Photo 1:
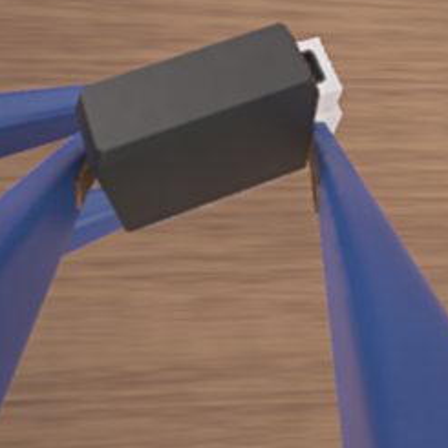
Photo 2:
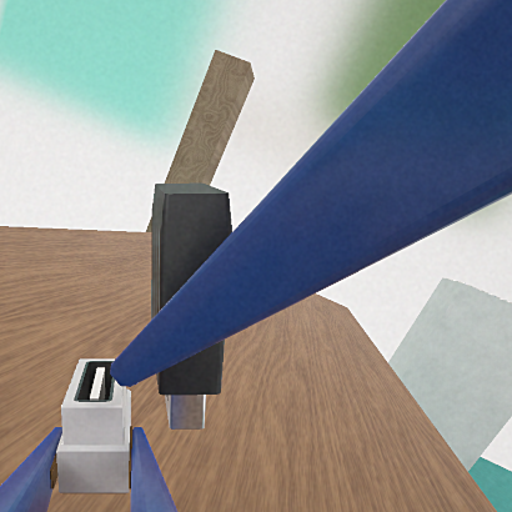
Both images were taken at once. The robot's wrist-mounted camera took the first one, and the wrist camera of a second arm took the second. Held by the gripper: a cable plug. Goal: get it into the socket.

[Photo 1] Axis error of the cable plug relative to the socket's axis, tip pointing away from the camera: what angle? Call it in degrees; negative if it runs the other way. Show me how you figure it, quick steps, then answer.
If it were straight, the cable plug would be seen about 20° from end-on
It's seen about 19° from end-on
Its back end leans 20 - 19 = 1° closer to the camera, so its tip points farther from the camera
So: 1

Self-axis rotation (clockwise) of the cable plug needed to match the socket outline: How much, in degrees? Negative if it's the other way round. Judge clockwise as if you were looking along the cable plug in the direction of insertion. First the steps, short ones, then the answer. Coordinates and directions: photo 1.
Across its tip, its midline runs from [138, 213] to [280, 162]
Matched to the socket, that would run from [138, 212] to [281, 163]
So it's rolled about 1° counterclockwise
So: 1

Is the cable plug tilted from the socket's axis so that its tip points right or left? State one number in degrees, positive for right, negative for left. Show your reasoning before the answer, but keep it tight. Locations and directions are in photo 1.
Tip at [211, 187]
30 mm back along its center line: [202, 128]
If it were straight, that would be at [217, 125]
The difference has a component of 14.5 px left
At about 5.93 px/mm, that's 14.5 / 5.93 = 2.4 mm
Its back end leans asin(2.4 / 30) = 5° that way, so its tip points right
So: 5

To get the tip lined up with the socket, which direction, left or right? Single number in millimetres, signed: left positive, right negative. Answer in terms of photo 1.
-5.7

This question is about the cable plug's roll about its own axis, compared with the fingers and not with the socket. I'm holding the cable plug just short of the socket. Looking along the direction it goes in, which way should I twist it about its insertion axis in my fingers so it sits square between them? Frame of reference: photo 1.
Clockwise

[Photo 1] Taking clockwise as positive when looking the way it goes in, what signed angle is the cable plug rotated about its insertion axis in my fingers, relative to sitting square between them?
-22°

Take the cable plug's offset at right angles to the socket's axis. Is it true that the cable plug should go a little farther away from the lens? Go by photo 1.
Yes

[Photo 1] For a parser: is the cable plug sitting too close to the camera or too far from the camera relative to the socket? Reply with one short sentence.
It is too close to the camera.
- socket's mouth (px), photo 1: [253, 83]
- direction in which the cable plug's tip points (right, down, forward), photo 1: [0.01, 0.49, 0.87]
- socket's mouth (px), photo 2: [97, 379]
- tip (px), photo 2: [180, 397]
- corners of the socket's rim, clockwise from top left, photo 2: [88, 361], [114, 361], [108, 400], [76, 400]
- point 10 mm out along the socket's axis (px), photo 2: [96, 343]
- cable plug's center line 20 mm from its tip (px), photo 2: [182, 316]
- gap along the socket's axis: 1.5 mm
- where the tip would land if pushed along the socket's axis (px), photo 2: [179, 403]
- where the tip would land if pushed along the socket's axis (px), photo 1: [210, 190]

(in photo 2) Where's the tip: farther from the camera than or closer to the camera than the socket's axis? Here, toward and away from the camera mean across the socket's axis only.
closer

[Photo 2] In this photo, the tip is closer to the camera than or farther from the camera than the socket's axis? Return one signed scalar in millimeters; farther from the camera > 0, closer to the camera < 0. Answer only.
-17.3
